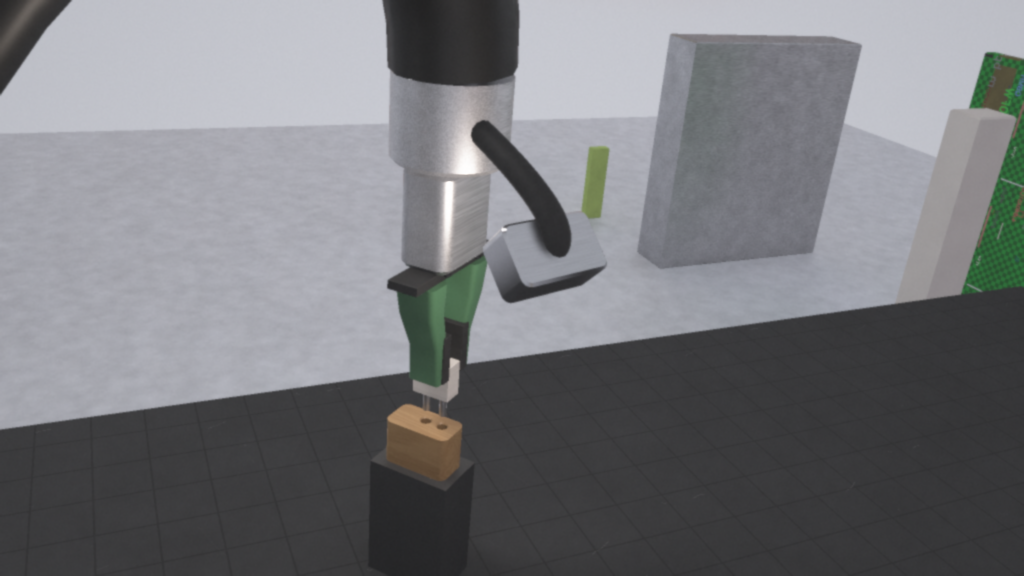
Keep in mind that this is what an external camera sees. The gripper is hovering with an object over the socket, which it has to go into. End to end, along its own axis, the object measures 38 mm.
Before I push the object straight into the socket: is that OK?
Yes. It's lined up and straight, so guide it straight in.
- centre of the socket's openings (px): (433, 423)
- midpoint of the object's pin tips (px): (434, 412)
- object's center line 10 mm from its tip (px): (435, 398)
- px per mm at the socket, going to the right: 1.6
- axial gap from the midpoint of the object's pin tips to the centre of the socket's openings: 0.0083 m
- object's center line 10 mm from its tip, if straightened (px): (435, 398)
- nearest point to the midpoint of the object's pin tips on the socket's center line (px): (434, 412)
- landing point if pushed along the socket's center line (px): (433, 423)
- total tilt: 0°
